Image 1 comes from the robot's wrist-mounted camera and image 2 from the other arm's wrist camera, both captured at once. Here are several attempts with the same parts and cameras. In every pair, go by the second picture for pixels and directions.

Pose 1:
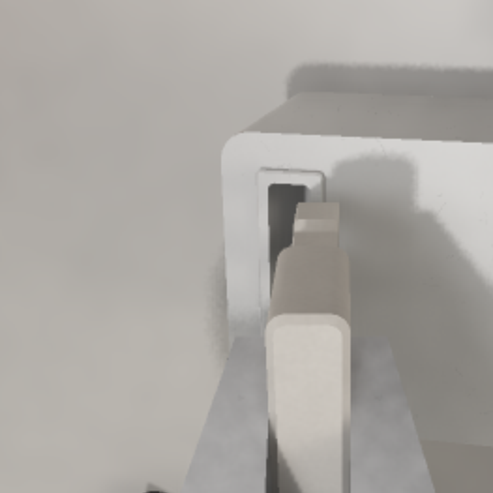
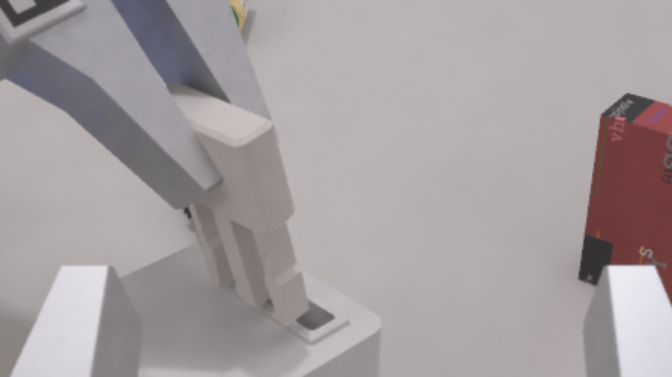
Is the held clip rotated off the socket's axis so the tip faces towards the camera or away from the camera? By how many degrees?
Away, 4.1°
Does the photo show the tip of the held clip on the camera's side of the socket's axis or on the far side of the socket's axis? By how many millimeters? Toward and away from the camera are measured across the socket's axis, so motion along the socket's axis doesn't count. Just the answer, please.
Camera's side, 3.8 mm

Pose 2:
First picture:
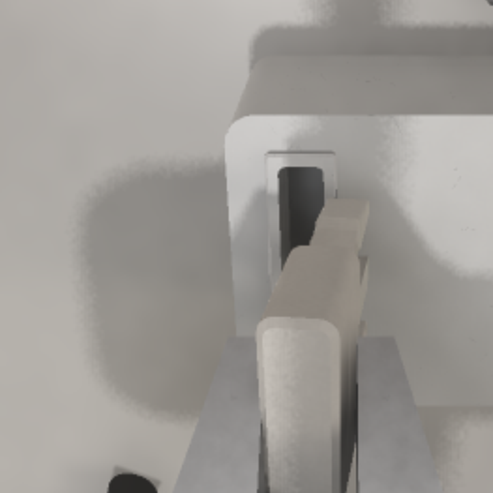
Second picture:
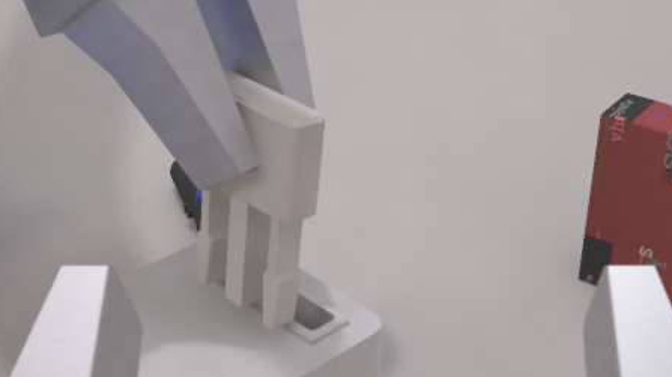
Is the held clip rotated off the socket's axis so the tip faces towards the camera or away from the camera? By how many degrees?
Towards, 4.5°
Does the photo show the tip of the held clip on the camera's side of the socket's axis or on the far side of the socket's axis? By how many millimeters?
Camera's side, 2.4 mm

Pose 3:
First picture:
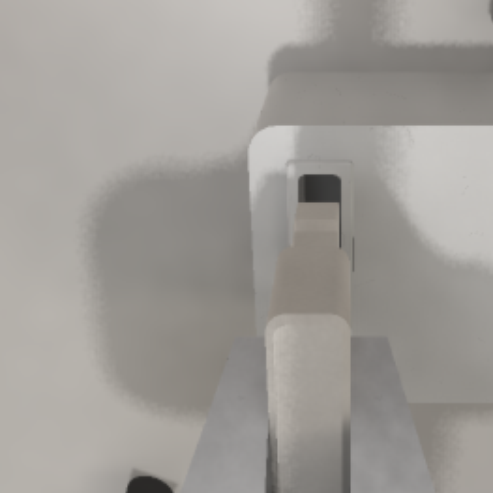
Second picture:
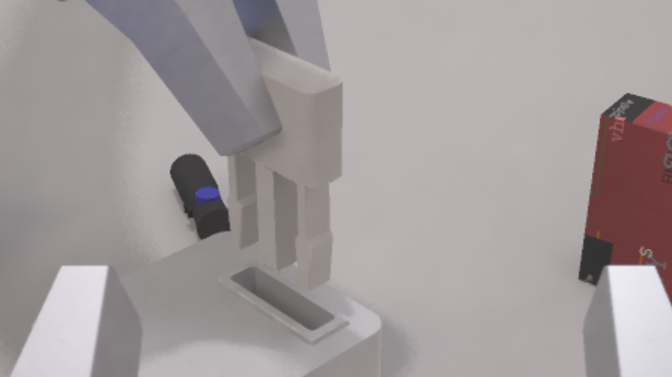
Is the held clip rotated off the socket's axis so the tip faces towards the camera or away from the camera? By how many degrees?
0.0°
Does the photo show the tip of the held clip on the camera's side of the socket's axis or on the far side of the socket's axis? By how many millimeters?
0.0 mm

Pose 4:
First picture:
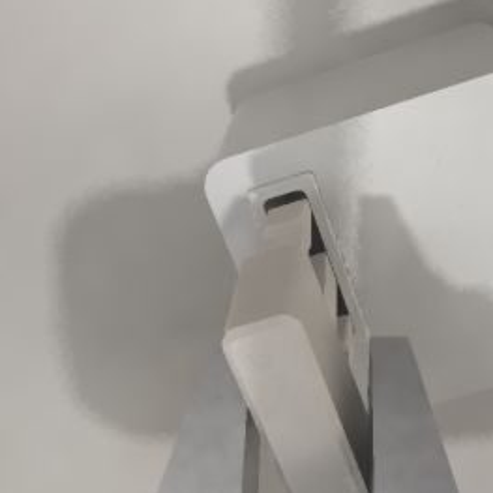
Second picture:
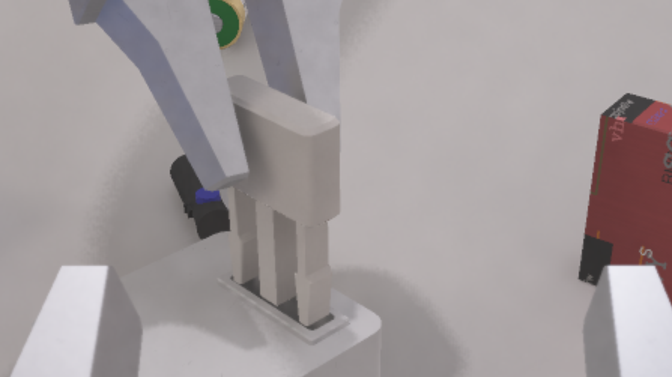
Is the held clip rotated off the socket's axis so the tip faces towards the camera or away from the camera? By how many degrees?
Towards, 0.3°
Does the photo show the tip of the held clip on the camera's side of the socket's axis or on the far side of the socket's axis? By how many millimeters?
Camera's side, 0.1 mm

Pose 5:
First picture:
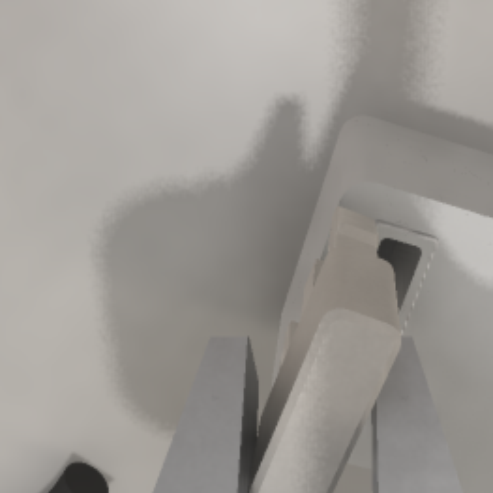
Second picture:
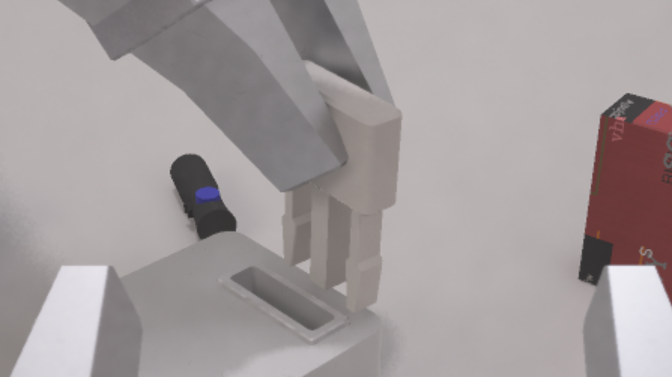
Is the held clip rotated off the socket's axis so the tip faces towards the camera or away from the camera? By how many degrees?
Away, 0.5°
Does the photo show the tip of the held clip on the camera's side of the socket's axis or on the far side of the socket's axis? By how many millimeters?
Far side, 3.1 mm
